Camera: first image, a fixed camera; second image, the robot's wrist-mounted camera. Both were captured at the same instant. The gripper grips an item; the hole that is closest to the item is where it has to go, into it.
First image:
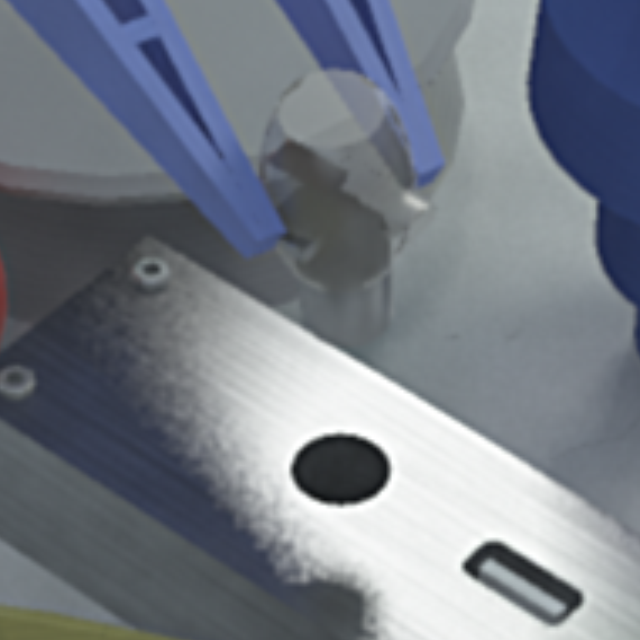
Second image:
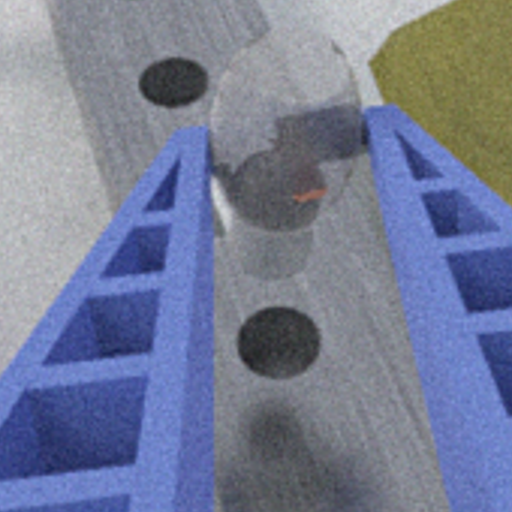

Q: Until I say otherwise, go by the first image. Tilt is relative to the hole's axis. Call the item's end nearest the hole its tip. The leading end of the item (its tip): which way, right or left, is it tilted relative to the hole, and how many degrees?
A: Right, 4°
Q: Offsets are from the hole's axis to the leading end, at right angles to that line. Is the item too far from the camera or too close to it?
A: Too far from the camera, by 1 mm.
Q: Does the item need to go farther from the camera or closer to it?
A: Closer to the camera, by 1 mm.
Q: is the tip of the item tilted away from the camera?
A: yes
